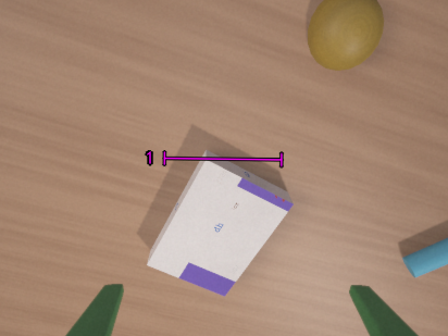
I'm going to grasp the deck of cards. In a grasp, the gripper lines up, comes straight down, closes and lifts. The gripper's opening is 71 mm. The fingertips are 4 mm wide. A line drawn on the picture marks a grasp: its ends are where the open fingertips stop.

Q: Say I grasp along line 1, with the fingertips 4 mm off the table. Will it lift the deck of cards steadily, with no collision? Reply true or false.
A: false
